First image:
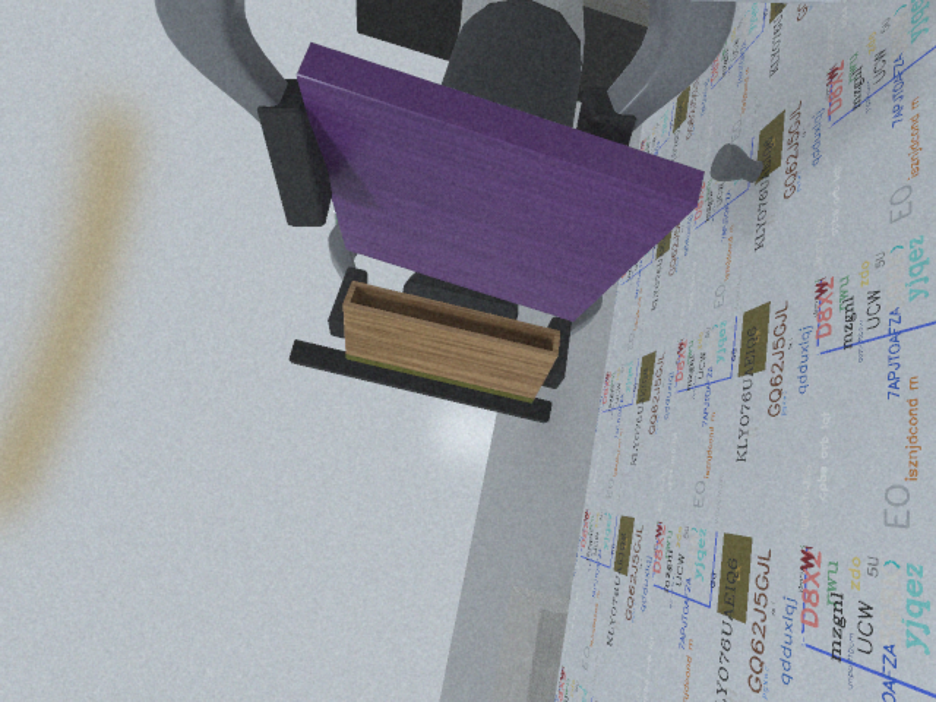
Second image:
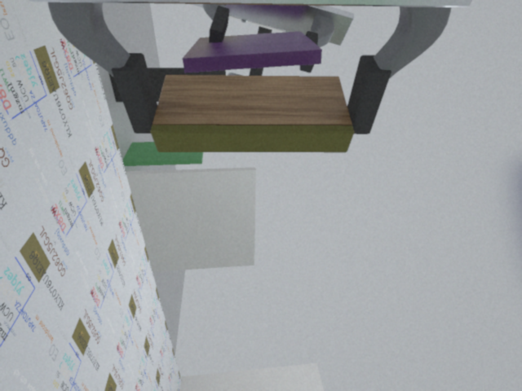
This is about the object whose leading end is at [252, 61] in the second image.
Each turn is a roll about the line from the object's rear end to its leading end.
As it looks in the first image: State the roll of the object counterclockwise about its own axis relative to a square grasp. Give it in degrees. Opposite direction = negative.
-17
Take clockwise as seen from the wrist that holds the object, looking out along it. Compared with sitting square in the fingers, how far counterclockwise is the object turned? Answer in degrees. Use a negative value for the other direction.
-17
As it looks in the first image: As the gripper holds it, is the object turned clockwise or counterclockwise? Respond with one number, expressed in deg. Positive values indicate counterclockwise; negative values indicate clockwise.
-17
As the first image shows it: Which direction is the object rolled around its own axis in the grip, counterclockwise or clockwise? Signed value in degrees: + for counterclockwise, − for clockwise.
-17
